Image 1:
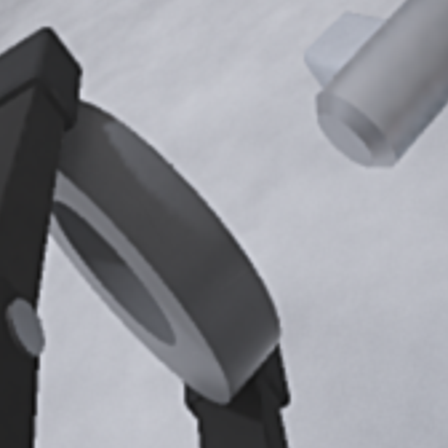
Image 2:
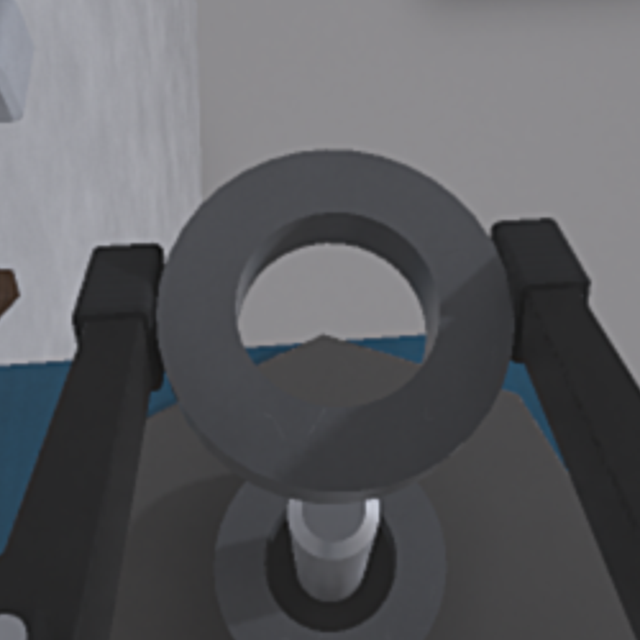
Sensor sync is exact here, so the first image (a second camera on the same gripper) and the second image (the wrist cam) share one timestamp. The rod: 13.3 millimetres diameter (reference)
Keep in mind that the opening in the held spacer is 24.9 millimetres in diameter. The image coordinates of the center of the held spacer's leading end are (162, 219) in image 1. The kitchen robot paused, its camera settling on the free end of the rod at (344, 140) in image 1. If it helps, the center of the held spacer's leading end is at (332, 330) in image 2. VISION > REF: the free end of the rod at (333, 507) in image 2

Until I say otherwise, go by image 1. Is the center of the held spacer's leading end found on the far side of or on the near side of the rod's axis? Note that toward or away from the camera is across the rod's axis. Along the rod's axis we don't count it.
far side
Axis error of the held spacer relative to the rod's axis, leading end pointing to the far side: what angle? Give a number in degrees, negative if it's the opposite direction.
5
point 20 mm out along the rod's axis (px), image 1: (243, 252)
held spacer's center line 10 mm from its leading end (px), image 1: (111, 270)
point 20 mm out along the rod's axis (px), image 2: (335, 474)
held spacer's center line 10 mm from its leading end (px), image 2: (338, 304)
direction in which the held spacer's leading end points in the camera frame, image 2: [-0.10, 0.46, 0.88]
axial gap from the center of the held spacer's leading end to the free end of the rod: 22.3 mm
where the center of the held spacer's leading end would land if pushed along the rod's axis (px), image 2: (331, 385)
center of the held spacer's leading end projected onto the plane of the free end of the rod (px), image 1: (266, 111)
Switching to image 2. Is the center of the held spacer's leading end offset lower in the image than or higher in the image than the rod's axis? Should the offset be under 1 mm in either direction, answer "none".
higher
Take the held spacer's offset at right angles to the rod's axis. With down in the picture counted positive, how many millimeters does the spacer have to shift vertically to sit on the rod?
18.0 mm
